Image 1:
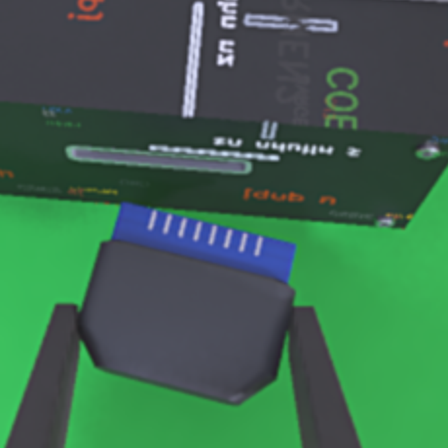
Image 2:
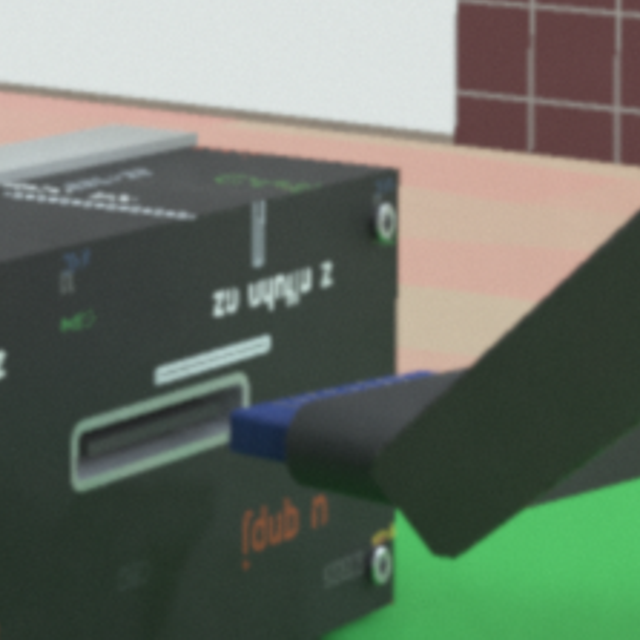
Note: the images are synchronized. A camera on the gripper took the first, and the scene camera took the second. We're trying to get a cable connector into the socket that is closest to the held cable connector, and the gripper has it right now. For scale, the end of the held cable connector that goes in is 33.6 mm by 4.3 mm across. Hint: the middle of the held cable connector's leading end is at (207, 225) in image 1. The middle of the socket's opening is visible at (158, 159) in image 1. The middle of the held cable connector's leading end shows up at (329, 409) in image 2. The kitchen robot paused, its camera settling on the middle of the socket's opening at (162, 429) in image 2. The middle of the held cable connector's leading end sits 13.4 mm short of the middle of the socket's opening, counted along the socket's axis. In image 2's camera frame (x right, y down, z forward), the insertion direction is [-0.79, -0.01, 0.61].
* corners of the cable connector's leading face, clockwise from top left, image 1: (121, 200), (297, 243), (294, 250), (122, 208)
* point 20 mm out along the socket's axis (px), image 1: (148, 257)
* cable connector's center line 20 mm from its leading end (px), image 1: (181, 327)
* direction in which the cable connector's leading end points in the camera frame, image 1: [0.26, -0.90, 0.35]
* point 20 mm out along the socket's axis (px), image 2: (338, 458)
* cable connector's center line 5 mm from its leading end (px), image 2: (369, 417)
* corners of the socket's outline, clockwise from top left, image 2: (76, 433), (243, 380), (242, 426), (75, 482)
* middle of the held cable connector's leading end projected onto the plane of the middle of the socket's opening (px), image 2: (213, 391)
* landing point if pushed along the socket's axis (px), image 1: (213, 159)
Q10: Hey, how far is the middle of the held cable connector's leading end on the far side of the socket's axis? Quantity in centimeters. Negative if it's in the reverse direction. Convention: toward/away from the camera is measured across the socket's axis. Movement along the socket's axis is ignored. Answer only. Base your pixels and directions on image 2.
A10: 0.99
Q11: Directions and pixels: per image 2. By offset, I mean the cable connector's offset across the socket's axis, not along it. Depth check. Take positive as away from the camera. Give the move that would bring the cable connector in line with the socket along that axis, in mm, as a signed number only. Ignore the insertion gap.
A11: -9.9
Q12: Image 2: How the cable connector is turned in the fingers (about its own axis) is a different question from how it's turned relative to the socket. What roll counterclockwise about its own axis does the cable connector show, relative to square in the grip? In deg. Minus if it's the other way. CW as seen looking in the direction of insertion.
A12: 0
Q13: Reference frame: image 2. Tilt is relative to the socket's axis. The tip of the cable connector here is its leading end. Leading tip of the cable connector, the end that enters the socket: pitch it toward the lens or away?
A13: Toward the lens
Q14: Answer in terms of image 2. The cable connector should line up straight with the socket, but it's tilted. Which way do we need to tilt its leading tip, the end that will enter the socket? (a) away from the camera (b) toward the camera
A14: b
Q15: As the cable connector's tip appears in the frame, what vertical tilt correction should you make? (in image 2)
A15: Tip tilted down
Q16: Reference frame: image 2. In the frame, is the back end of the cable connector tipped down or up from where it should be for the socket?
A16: down
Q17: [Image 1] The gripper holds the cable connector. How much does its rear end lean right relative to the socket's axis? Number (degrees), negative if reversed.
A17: -9
